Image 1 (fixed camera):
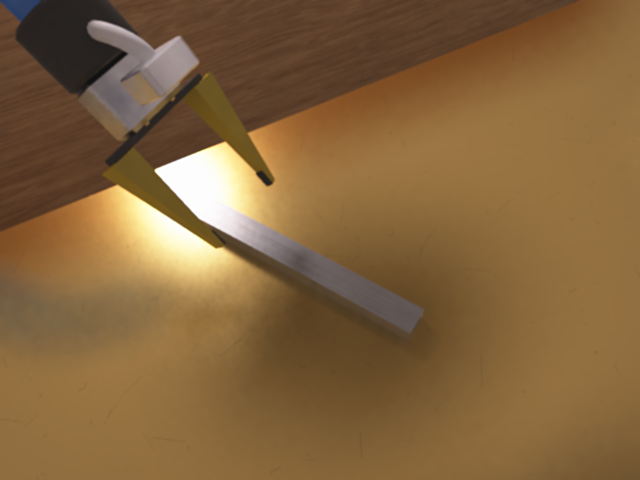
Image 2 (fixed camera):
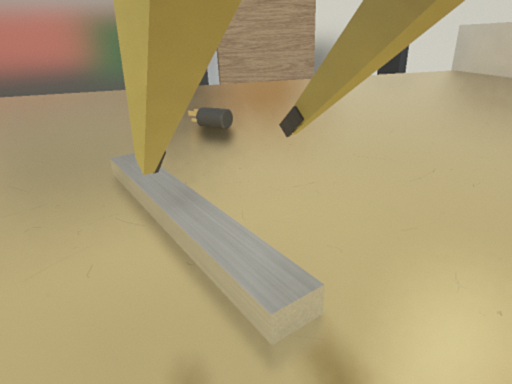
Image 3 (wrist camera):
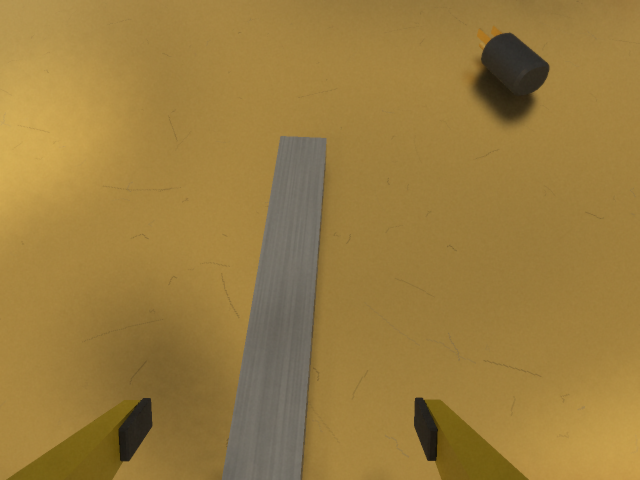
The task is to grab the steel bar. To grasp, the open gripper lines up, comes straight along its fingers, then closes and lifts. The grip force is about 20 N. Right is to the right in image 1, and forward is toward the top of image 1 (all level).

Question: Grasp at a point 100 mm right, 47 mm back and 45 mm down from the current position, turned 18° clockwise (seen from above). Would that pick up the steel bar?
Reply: No
